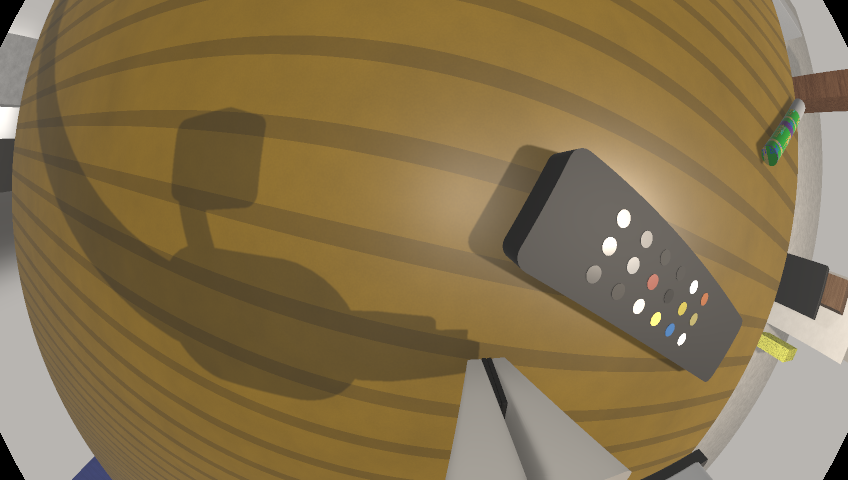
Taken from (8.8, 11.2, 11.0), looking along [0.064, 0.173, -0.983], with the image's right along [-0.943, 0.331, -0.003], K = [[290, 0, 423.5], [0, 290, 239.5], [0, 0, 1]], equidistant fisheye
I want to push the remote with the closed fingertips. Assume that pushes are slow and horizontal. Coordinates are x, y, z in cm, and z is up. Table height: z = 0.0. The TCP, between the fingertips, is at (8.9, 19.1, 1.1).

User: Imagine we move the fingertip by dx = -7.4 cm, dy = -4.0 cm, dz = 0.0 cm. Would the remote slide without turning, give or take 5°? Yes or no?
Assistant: No

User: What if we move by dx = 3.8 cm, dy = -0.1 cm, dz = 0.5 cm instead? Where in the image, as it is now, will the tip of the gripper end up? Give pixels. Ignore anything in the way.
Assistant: (398, 402)
